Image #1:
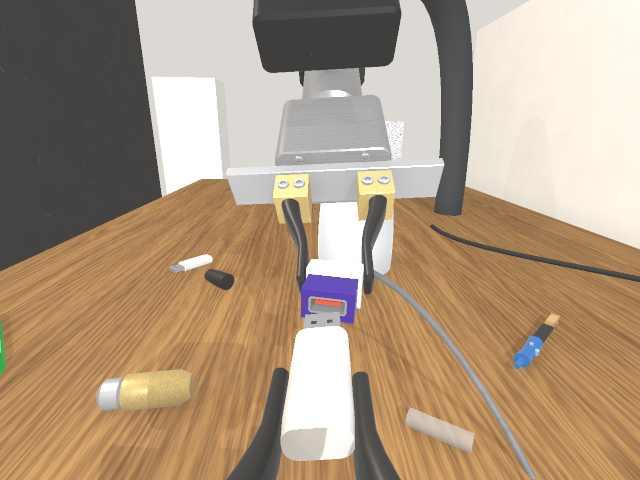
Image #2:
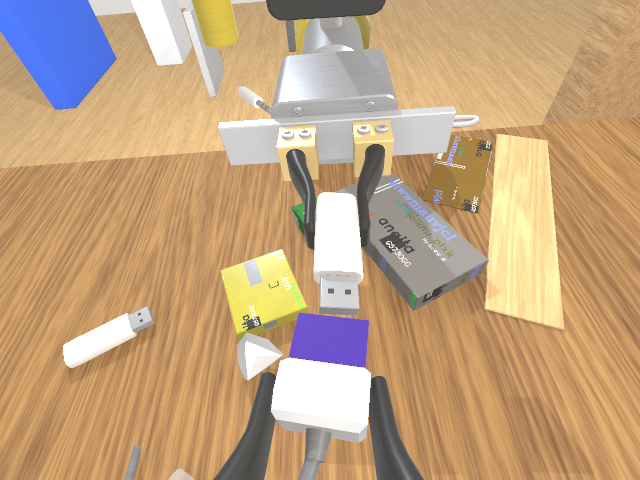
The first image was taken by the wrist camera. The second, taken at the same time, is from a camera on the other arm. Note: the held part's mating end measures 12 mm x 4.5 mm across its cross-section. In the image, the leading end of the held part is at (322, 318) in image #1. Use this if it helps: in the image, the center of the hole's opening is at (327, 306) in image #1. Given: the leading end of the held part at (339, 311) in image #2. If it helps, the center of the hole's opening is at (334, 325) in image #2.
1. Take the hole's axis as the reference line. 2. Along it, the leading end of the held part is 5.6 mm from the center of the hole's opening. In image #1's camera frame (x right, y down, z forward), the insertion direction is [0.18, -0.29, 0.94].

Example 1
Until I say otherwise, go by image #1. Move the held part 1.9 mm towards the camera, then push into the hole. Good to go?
Not yet. Swing the held part's rear end 9 degrees left, pivoting on its leading end. Roll it 9 degrees clockwise, as seen from its rear end. Then make that move, and slide it straight in.
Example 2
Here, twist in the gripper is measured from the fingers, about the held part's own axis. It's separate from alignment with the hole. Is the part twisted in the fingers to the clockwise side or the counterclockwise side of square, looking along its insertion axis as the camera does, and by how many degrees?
the counterclockwise side, 9 degrees
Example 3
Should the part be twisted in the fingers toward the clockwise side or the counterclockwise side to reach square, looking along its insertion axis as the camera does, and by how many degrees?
the clockwise side, 9 degrees
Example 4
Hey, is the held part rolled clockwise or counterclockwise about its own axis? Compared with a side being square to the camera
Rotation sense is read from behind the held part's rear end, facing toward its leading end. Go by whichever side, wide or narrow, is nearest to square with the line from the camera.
counterclockwise
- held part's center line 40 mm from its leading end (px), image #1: (319, 409)
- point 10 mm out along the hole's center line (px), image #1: (322, 320)
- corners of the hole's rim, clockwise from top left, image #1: (310, 297), (345, 302), (344, 314), (310, 310)
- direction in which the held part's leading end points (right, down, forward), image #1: [0.03, -0.31, 0.95]
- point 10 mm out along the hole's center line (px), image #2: (338, 295)
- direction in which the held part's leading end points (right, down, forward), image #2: [-0.02, 0.76, -0.65]
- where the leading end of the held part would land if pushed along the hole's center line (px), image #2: (336, 328)
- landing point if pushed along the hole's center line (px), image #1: (325, 310)
